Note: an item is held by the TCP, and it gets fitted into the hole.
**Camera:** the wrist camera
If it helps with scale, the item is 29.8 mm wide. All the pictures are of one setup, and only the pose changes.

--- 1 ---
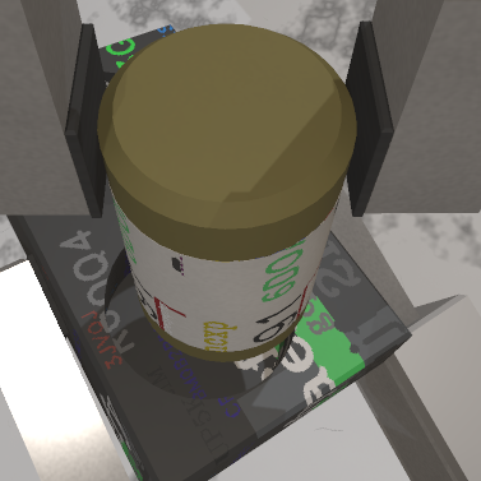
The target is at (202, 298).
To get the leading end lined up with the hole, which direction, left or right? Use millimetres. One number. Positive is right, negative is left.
-2.5

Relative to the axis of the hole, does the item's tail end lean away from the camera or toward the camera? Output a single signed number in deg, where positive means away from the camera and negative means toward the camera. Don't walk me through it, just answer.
-3

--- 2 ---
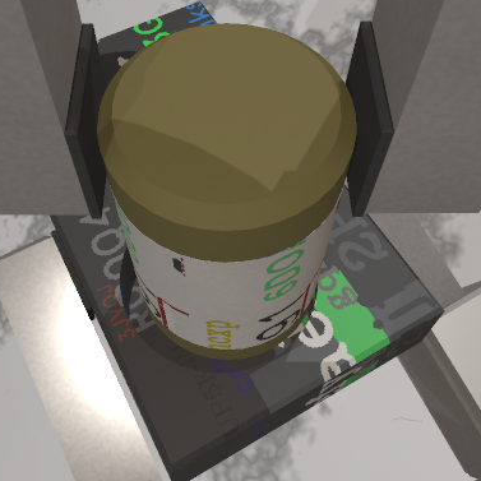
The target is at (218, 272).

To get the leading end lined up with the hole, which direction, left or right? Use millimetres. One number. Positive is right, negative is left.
-1.6

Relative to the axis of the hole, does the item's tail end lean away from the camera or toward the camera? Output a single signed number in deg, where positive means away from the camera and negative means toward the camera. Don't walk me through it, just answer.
-1

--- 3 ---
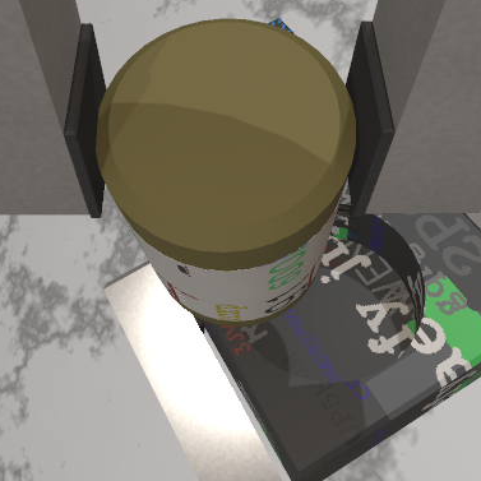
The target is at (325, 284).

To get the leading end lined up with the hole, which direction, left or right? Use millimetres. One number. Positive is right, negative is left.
15.1

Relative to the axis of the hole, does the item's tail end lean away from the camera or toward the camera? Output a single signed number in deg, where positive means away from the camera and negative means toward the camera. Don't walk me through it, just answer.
-10

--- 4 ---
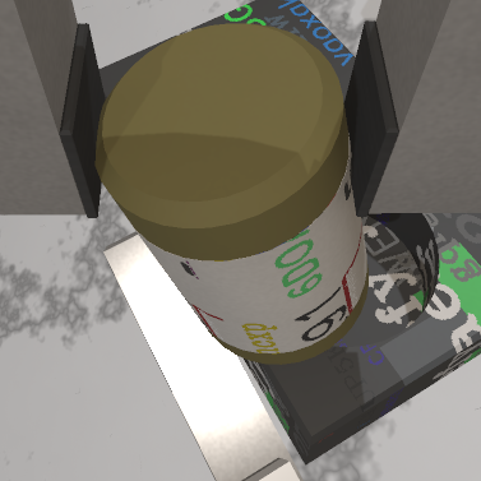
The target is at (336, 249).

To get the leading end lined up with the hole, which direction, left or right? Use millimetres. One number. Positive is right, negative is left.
9.2

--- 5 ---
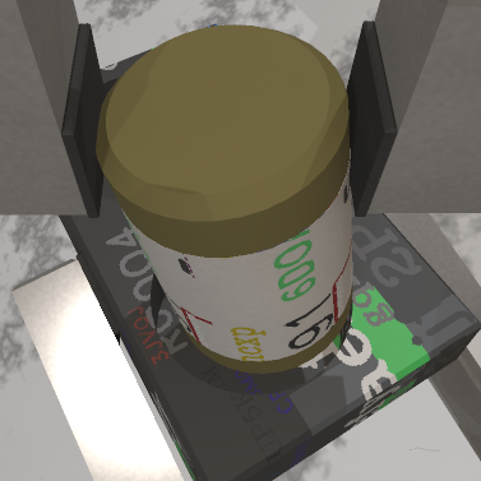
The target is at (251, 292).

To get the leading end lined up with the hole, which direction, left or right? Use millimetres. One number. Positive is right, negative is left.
-2.1

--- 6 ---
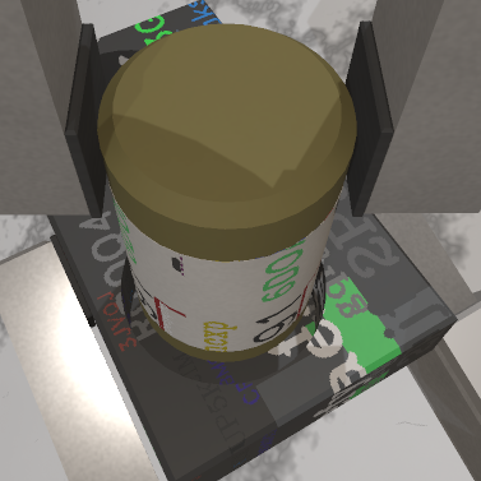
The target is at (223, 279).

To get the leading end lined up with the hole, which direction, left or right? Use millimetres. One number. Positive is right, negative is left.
0.0

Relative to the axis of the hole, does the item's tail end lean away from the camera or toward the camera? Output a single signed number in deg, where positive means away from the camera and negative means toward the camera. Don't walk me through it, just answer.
0
